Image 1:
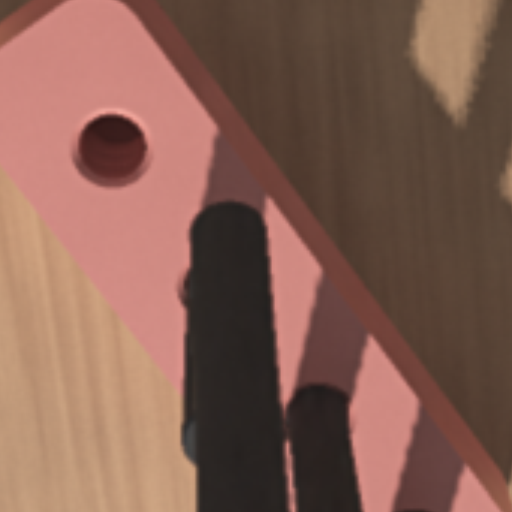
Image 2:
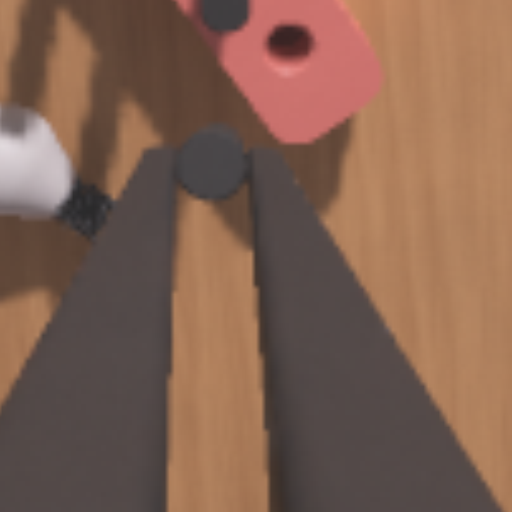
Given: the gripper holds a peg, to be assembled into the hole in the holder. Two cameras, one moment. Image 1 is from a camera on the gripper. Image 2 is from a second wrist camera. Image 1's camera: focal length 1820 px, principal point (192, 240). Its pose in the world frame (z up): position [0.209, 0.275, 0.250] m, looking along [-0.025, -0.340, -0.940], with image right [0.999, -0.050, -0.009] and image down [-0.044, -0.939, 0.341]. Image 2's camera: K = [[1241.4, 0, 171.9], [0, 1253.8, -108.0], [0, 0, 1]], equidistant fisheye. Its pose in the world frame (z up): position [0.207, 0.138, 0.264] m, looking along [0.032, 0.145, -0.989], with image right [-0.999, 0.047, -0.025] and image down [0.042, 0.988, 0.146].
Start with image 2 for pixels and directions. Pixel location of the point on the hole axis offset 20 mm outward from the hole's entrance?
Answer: (296, 77)
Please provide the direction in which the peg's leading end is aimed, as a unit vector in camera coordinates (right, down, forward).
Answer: [0.05, 0.17, 0.98]
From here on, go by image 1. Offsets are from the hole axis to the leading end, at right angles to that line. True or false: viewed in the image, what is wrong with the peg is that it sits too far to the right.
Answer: True
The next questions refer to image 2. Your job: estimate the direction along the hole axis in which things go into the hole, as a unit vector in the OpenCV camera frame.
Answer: [0.03, -0.15, 0.99]
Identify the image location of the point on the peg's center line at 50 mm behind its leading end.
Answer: (213, 160)
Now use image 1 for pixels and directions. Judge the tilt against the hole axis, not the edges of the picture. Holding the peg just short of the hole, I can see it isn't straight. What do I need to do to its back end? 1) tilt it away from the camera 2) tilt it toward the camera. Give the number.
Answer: 2
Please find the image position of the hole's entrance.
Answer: (112, 148)
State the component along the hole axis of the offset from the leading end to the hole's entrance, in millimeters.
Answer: 45.2 mm
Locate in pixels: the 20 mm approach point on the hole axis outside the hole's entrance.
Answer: (103, 197)
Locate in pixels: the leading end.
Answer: (228, 229)
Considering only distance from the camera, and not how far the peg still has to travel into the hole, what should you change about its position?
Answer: Move it farther from the camera
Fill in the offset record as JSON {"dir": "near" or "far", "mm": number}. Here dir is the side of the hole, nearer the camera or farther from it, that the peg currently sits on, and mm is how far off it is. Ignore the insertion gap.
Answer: {"dir": "near", "mm": 5.9}
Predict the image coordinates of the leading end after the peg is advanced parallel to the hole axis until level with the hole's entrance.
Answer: (224, 113)
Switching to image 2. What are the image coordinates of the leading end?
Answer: (218, 148)
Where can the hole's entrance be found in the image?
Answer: (289, 48)
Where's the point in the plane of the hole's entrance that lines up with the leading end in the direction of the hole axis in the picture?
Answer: (215, 71)
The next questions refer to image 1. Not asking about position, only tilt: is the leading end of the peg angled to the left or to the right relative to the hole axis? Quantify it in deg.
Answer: Left, 3 degrees
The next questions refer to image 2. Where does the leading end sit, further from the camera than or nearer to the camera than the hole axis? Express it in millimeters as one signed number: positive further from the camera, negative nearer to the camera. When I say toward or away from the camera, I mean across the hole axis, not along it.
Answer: 2.6
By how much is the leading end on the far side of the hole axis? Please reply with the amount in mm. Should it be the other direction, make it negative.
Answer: 2.6
